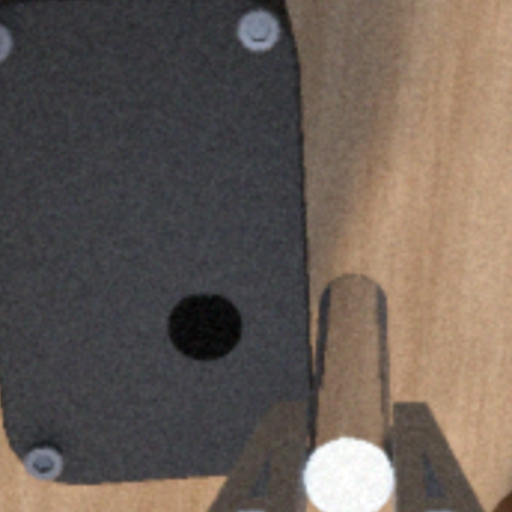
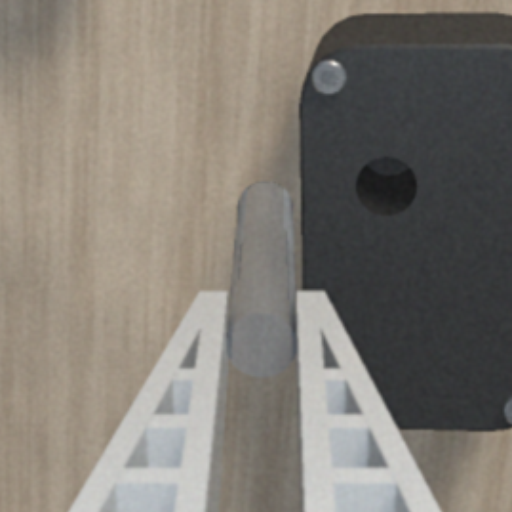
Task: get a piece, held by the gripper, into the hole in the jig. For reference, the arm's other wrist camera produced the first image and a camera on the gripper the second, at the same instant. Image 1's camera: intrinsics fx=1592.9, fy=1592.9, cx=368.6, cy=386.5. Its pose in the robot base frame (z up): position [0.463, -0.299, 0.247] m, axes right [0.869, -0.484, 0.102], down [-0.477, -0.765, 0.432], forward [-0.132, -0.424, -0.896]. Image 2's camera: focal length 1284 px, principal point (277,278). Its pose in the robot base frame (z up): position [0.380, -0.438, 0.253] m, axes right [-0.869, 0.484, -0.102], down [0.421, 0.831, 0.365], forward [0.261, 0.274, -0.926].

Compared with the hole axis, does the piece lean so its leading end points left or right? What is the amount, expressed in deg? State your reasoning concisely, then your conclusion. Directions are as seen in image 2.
Leading end at (265,205)
50 mm back along its center line: (262,326)
If it were straight, that would be at (226,314)
The difference has a component of 36.9 px right
At about 6.92 px/mm, that's 36.9 / 6.92 = 5.3 mm
Its rear end leans asin(5.3 / 50) = 6° that way, so its leading end points left
Answer: Left, 6 degrees
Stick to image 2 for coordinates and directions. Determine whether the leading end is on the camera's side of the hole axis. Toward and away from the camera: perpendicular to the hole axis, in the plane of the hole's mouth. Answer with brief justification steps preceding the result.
Image 2: leading end at (265,205), hole at (386,186)
Image 1: leading end at (353,304), hole at (205,327)
Let g be the gap along the axis, d the offset away from image 2's camera, and s the offset to the right in image 2
s ≈ -20.5 mm
In image 2 it looks 5.0 mm out along the axis: 0.3 g + 0.94 d + 0.14 s = 5.0
In image 1 it looks -2.9 mm out along the axis: 0.4 g - 0.9 d - 0.15 s = -2.9
Solving: g = 2.3 mm, d = 7.6 mm
Answer: No
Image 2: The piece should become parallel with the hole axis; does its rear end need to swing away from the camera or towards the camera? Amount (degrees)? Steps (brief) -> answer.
If it were straight, the piece would be seen about 19° from end-on
It's seen about 20° from end-on
Its rear end leans 20 - 19 = 1° away from the camera, so its leading end points towards the camera
Answer: Towards, 1 degree
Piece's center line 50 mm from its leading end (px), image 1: (349,455)
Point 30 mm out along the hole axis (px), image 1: (207,419)
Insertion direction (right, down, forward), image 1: [-0.10, -0.43, 0.90]
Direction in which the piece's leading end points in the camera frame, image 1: [0.00, -0.40, 0.92]
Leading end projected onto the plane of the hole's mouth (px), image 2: (266,202)
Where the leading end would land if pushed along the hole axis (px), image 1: (352,298)
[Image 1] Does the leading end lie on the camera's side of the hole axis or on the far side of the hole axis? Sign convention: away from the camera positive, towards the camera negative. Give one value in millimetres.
-1.5
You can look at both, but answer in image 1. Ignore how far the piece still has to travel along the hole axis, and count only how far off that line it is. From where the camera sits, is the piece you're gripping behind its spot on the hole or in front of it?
In front
